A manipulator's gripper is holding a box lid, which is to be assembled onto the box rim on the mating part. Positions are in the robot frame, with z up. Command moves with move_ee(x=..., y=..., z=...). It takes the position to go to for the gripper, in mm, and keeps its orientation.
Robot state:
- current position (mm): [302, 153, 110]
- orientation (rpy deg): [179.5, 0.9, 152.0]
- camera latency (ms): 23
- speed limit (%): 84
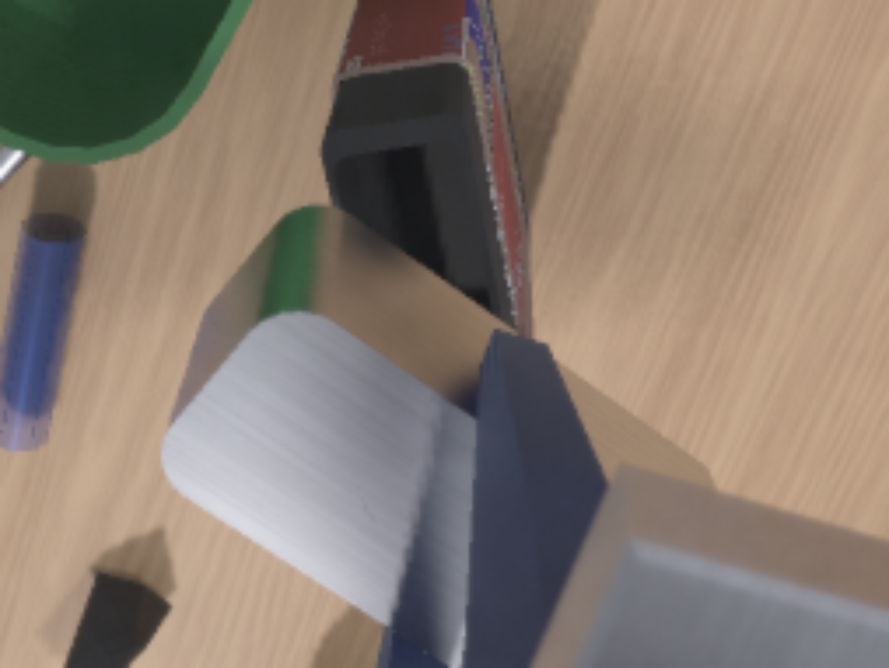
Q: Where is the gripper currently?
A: [302, 153, 110]
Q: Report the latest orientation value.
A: [179.5, 0.9, 152.0]
